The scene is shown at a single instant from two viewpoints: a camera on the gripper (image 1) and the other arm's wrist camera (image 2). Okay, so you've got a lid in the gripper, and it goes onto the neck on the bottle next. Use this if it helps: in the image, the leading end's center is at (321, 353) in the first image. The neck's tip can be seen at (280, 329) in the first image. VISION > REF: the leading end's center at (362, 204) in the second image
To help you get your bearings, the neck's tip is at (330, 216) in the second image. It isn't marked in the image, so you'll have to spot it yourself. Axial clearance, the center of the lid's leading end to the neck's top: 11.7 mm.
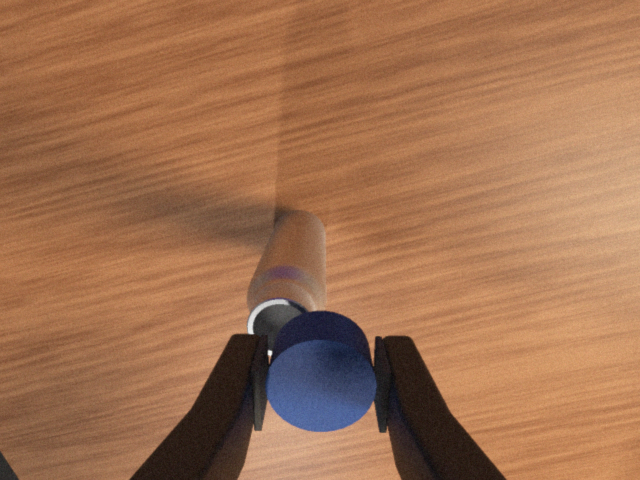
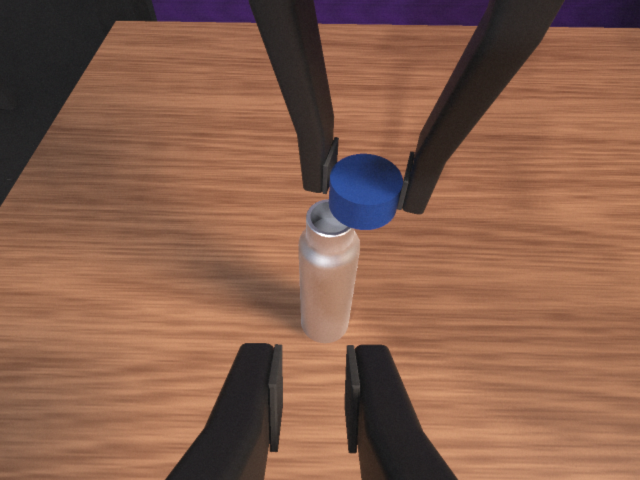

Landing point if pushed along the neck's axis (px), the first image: (321, 330)
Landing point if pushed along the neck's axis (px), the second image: (359, 223)
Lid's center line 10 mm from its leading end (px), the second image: (365, 185)

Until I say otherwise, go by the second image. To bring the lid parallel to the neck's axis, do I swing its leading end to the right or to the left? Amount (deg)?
0.0°
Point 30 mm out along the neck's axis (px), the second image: (333, 162)

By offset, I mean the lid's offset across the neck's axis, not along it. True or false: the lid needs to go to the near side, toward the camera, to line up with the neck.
False

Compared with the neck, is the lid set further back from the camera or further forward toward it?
Further forward
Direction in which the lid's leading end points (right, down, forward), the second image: [0.00, 0.61, 0.79]
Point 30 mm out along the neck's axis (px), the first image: (266, 399)
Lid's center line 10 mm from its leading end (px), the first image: (320, 377)

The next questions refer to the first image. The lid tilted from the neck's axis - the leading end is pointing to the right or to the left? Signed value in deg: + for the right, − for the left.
0.0
